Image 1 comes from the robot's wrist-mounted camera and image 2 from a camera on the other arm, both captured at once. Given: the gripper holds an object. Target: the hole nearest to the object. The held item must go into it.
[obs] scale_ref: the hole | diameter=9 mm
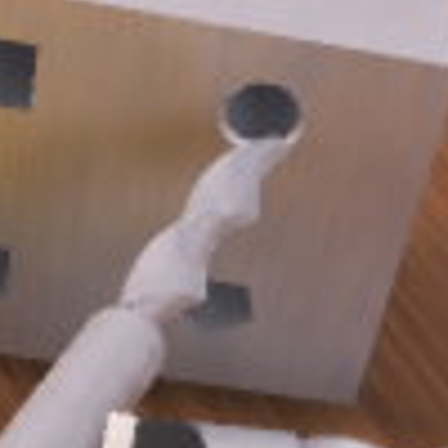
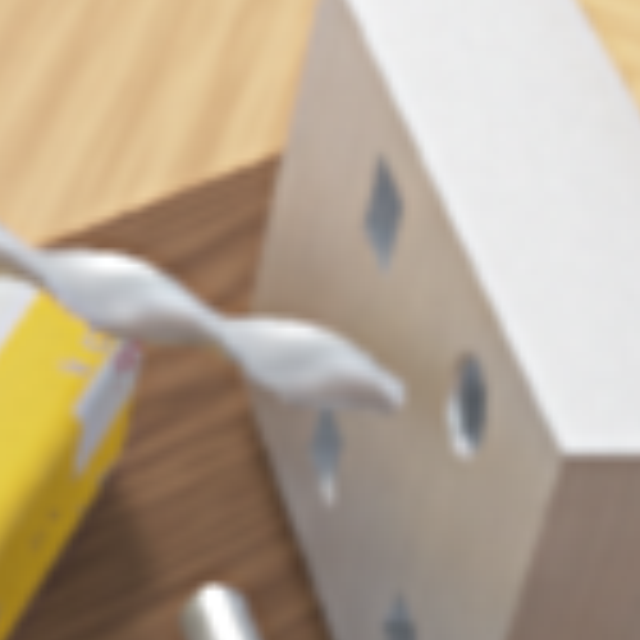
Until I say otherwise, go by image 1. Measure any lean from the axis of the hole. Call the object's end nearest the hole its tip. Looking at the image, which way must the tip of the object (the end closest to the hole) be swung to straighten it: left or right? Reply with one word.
left

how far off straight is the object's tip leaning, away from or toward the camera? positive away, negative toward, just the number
+15°

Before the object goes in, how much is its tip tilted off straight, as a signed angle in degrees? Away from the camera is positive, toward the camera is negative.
+15°

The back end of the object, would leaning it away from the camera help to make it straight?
Yes
